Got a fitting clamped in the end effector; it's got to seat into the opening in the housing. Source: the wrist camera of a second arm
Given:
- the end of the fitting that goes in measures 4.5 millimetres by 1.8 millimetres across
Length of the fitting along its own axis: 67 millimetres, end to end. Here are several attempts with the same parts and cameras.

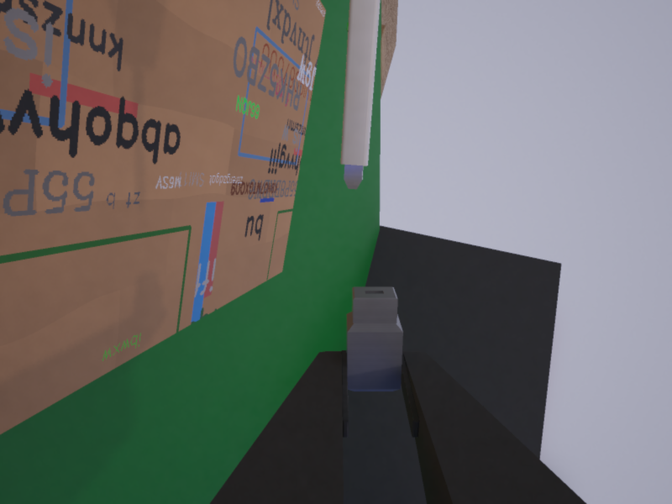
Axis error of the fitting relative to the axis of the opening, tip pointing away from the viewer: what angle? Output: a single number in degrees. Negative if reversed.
0.9
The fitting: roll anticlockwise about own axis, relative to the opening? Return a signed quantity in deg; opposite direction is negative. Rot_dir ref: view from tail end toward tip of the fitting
-6.3

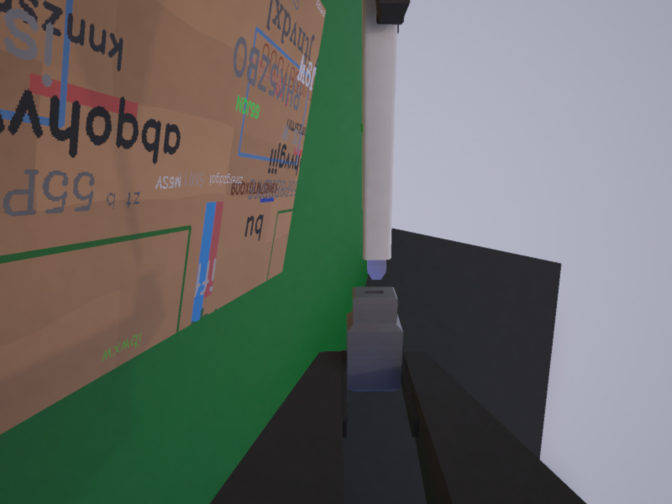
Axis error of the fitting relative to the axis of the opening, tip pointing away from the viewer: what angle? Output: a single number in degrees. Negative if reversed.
9.8
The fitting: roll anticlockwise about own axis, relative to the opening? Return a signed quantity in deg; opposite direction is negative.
0.0

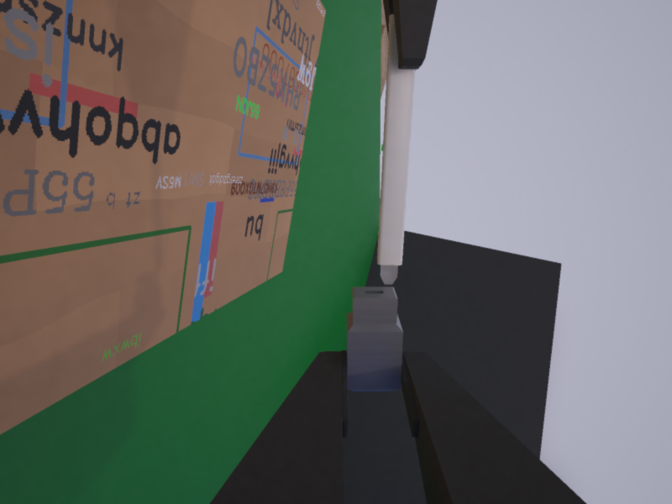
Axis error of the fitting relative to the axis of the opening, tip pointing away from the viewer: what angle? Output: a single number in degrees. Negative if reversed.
1.6

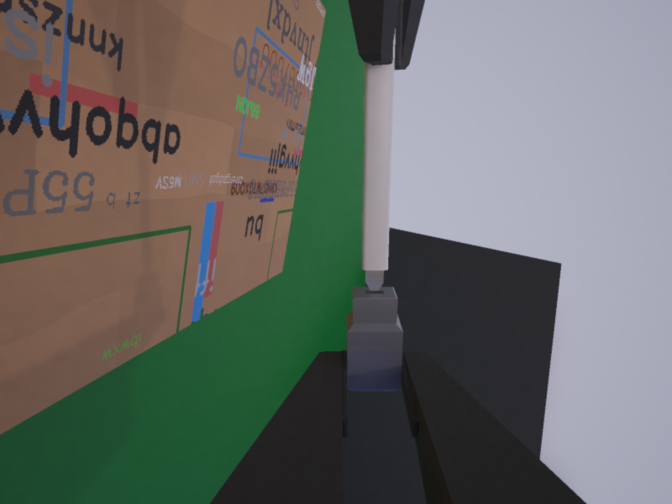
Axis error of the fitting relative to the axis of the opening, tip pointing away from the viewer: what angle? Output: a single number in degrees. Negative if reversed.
0.0

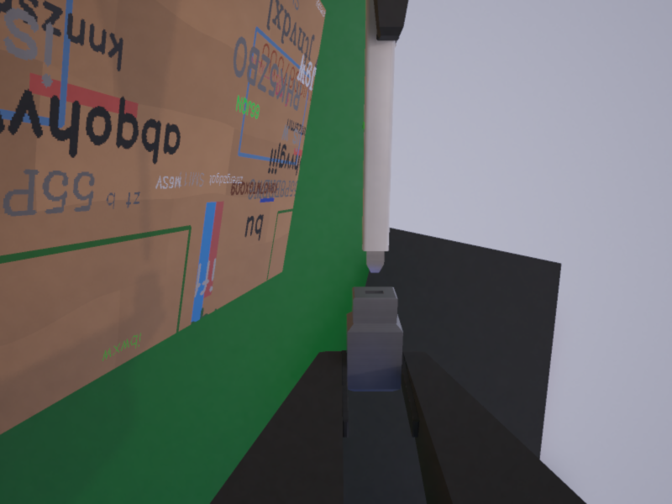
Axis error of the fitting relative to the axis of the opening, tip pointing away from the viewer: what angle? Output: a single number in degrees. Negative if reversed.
0.0
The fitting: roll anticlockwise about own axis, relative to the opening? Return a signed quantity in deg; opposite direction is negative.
0.0
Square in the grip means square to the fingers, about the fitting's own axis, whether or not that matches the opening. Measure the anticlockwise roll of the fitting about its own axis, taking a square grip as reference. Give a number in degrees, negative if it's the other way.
0.0

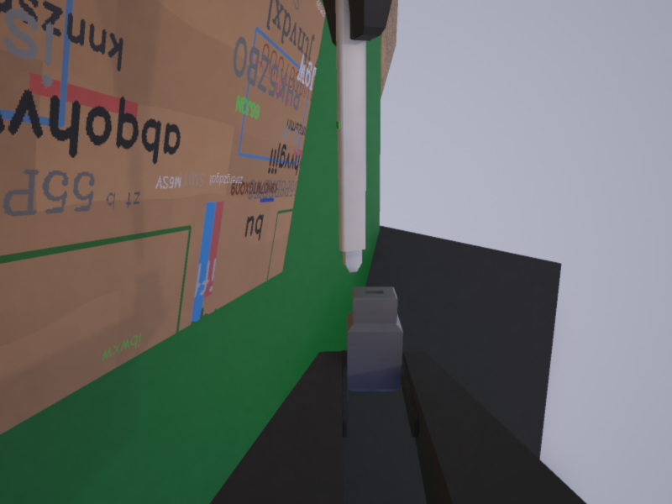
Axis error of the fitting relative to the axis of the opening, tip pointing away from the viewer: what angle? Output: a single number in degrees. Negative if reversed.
-0.3
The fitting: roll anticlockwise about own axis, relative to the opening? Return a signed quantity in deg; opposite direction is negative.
21.7
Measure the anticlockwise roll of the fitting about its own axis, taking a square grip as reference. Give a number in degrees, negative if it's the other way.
0.0

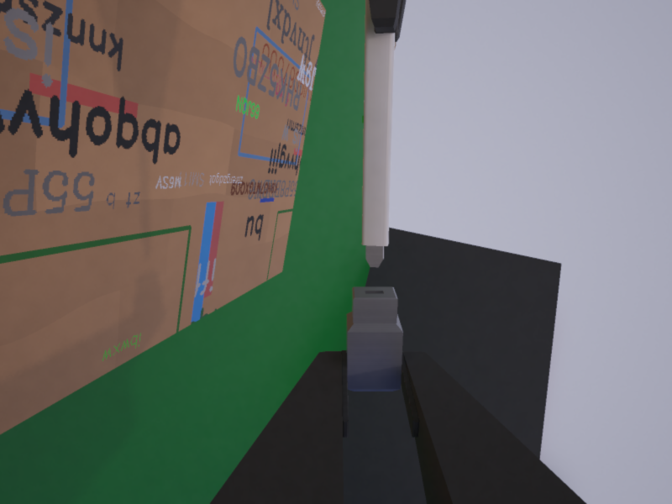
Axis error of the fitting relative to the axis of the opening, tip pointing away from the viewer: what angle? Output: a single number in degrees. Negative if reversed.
0.0
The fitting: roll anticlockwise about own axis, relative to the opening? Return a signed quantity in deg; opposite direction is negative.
-9.9

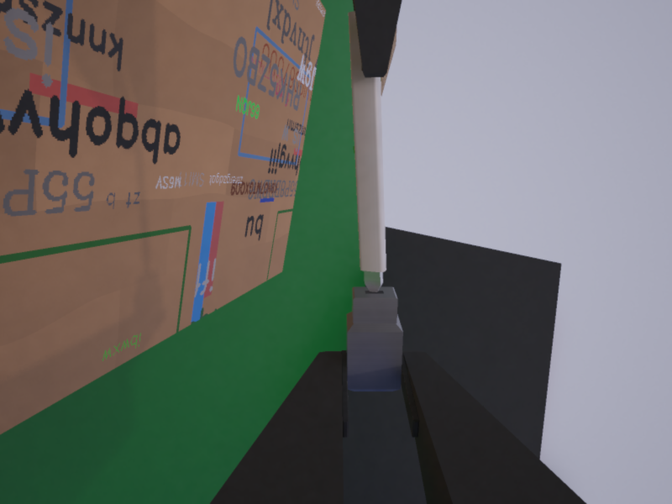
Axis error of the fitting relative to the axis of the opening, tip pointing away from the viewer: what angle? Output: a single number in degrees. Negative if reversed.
0.7
